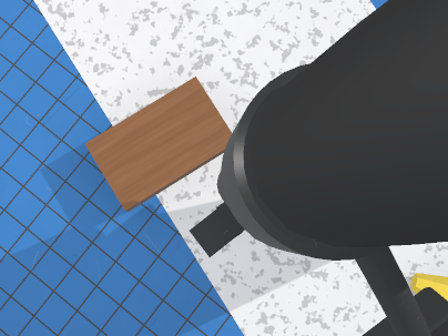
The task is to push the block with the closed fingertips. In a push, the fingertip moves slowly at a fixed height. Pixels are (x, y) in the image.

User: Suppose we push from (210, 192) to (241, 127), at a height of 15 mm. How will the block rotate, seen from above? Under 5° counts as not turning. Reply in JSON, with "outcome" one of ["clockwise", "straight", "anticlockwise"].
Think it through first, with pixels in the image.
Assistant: In the image, it goes mostly up.
The center of mass is at (161, 145).
The push's line passes right of the center of mass.
Pushing up, right of the center of mass, turns it counterclockwise.
Answer: {"outcome": "anticlockwise"}
